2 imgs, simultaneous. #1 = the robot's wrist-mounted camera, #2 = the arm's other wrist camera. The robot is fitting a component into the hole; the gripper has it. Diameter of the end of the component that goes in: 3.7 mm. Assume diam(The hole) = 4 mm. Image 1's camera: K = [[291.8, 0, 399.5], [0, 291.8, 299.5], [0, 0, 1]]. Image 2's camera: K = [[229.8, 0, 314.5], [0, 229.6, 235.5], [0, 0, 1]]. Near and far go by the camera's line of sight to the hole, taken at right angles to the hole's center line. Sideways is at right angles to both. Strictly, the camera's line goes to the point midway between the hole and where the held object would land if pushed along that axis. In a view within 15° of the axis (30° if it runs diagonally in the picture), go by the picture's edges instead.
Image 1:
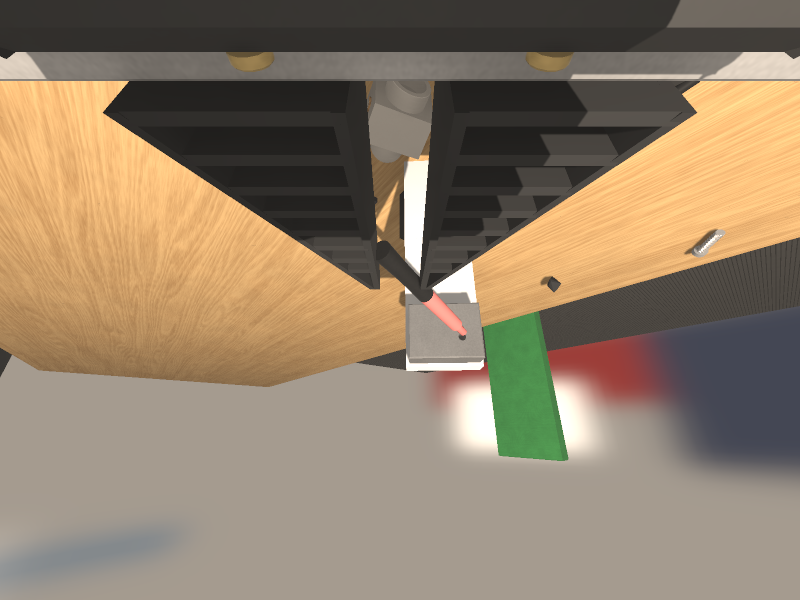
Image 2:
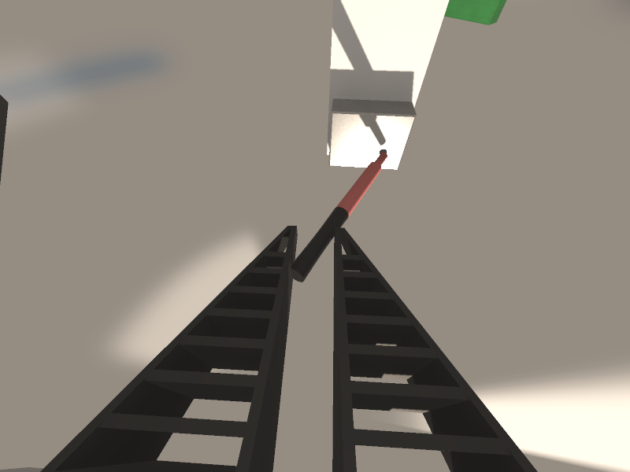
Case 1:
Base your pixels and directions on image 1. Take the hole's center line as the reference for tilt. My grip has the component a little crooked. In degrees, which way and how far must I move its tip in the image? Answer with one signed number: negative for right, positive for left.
23°
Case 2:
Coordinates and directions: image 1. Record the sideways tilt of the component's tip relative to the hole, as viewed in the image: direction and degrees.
Right, 23°
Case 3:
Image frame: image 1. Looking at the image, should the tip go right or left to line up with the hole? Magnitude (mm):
0.6 mm right
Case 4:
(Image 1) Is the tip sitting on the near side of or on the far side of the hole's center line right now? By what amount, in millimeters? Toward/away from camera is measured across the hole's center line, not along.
1.0 mm to the far side
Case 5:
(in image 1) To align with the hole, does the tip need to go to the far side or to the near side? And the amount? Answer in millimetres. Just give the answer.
1.0 mm to the near side
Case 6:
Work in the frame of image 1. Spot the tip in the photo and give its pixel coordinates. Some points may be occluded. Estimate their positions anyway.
(463, 332)
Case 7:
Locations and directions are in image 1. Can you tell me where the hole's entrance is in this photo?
(462, 336)
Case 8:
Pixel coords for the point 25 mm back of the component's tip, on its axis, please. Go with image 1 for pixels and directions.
(446, 315)
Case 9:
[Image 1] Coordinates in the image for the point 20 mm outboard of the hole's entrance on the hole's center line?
(468, 324)
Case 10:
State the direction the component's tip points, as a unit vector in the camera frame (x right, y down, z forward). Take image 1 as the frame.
[0.47, 0.38, 0.80]
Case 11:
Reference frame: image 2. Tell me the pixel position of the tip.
(384, 155)
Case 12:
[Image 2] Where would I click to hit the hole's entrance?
(382, 152)
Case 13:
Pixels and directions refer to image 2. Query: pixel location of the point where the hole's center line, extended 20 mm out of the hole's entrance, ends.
(386, 176)
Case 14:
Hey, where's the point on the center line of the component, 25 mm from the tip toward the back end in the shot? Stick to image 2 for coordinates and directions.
(364, 181)
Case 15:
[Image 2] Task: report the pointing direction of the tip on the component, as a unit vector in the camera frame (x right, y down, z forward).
[0.51, -0.66, 0.54]
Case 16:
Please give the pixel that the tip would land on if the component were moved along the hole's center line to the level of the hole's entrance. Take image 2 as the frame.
(383, 150)
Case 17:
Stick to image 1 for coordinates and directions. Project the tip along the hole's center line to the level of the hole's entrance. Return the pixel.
(462, 334)
